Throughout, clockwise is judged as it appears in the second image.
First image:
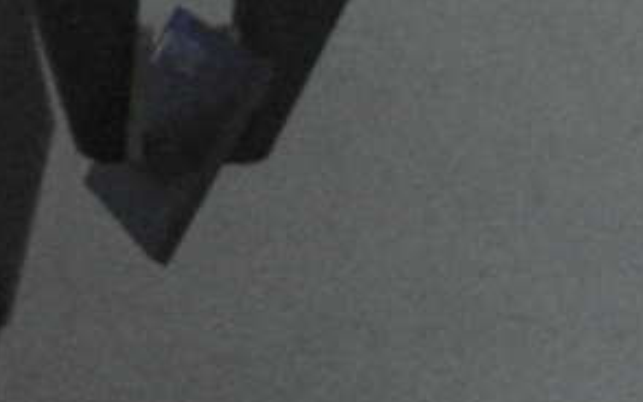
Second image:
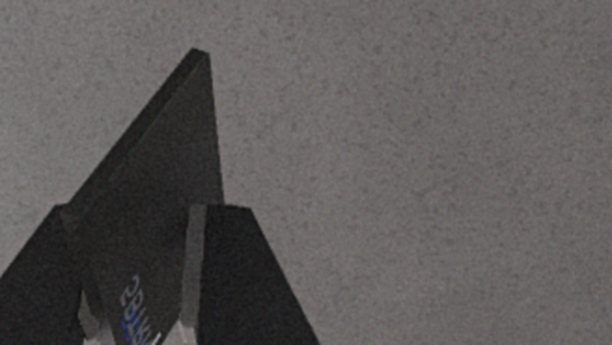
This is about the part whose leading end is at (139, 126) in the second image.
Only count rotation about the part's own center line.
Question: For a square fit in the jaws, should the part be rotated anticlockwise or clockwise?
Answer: Anticlockwise
